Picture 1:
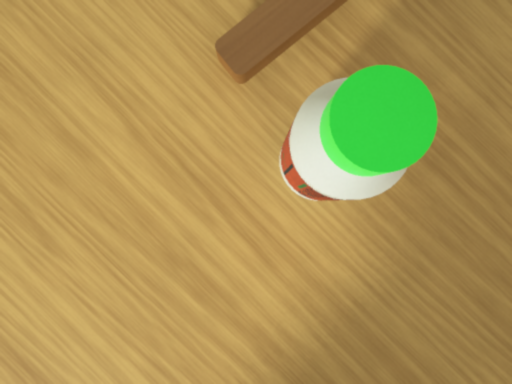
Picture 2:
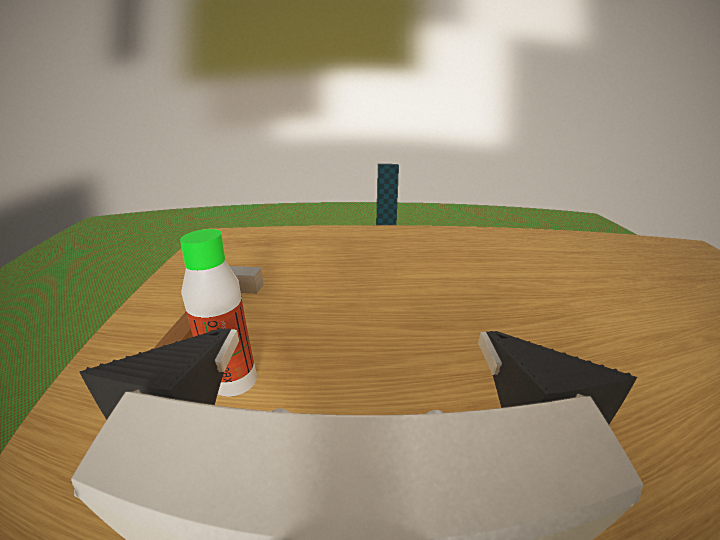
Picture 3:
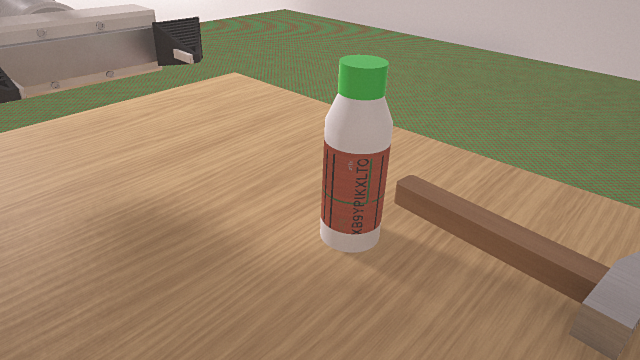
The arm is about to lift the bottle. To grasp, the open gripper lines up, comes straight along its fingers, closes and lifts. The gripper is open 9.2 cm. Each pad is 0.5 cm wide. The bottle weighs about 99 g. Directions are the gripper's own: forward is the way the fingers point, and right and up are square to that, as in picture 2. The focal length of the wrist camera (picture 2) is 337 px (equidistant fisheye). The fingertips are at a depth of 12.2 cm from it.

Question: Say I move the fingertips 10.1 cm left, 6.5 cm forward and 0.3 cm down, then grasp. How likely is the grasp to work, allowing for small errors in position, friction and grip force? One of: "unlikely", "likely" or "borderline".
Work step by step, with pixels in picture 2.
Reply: Open fingertips: (129, 267) and (259, 269)
Their height above the table: 11.0 cm
Way in: clear.
Between the pads: nothing. They close 1.1 cm short of it.
Answer: unlikely
